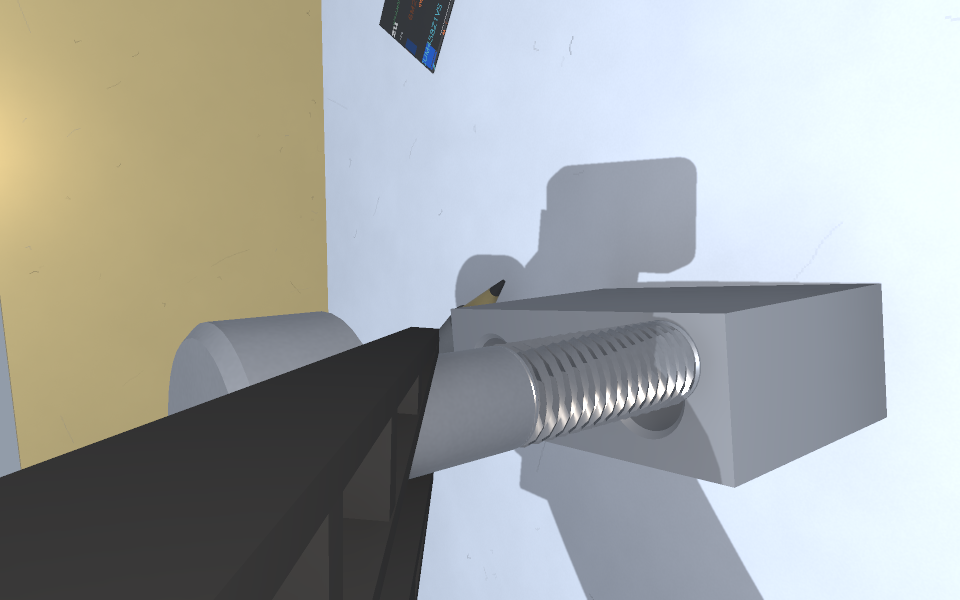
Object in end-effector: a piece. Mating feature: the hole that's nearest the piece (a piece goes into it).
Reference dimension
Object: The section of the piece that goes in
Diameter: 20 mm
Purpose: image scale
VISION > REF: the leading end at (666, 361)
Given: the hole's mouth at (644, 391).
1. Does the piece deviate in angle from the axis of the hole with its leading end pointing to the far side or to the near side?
far side
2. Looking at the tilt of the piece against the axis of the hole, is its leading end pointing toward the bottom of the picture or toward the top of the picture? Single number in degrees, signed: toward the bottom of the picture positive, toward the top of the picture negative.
1
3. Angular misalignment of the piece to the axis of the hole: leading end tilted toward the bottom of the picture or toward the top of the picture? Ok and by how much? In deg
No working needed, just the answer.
1° down
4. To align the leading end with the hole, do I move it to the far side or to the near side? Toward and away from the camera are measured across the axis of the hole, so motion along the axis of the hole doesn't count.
far side
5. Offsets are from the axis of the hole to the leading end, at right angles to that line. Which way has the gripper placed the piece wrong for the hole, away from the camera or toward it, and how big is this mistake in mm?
Toward the camera, 12.3 mm.
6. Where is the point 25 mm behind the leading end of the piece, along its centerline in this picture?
(592, 377)
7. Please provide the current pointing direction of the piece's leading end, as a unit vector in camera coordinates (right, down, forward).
[0.78, -0.08, 0.62]
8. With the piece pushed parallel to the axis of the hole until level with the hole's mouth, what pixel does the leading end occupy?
(676, 359)
